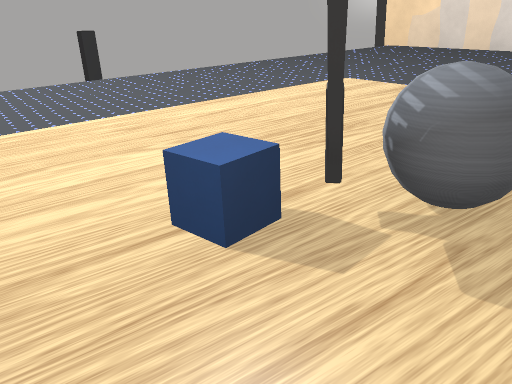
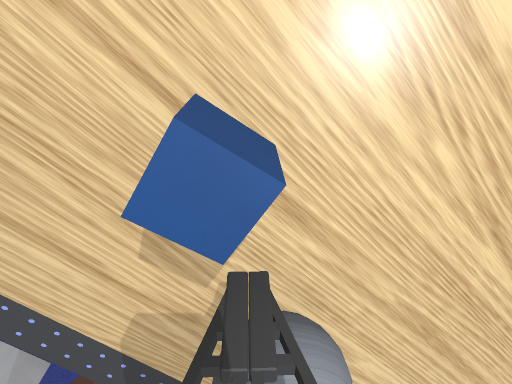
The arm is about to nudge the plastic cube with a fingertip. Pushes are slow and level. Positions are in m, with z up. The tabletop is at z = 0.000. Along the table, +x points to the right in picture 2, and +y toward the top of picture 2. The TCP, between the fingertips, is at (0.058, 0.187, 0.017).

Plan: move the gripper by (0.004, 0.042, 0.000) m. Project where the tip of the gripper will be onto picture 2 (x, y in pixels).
(258, 185)

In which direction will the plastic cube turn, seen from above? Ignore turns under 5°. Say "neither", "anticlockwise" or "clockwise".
anticlockwise

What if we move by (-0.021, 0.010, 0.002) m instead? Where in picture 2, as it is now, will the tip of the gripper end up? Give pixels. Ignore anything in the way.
(193, 262)

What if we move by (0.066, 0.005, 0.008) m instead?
(421, 278)

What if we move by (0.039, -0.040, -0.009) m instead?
(326, 321)
